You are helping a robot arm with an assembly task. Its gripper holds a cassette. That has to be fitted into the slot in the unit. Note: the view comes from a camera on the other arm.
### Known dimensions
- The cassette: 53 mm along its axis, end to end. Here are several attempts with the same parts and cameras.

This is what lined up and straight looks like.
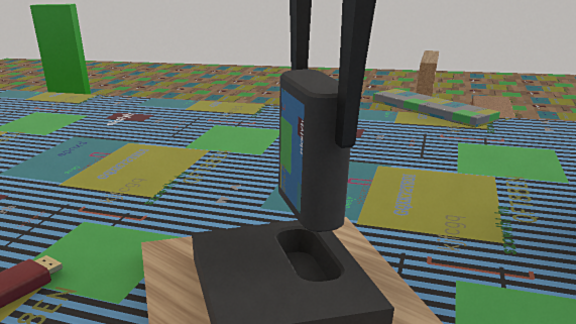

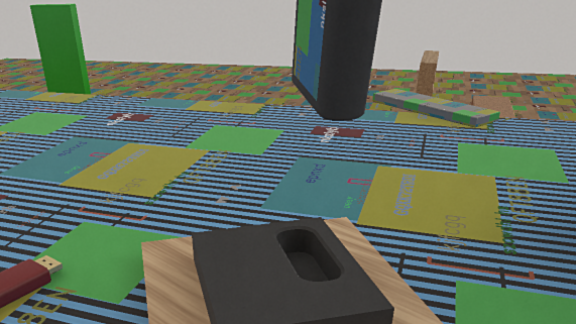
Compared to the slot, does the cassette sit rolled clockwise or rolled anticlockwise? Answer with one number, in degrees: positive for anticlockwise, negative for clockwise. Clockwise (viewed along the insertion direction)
-1
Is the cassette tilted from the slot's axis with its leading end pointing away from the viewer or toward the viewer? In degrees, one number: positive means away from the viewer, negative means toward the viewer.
8
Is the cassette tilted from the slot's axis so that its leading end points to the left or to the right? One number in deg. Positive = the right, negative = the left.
-3
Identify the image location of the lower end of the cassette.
(325, 97)

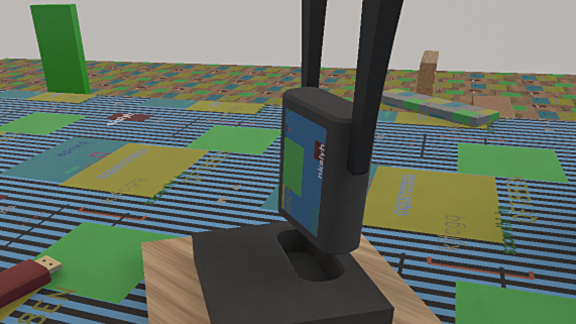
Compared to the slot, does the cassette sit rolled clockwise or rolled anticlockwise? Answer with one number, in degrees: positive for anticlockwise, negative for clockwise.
12
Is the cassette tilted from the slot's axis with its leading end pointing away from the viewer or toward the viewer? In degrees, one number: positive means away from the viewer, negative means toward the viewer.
1
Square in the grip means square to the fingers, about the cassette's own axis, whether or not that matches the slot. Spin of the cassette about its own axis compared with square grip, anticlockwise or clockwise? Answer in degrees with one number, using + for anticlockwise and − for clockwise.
12
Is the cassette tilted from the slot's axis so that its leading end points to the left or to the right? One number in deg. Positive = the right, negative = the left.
-2
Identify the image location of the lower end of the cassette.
(315, 228)
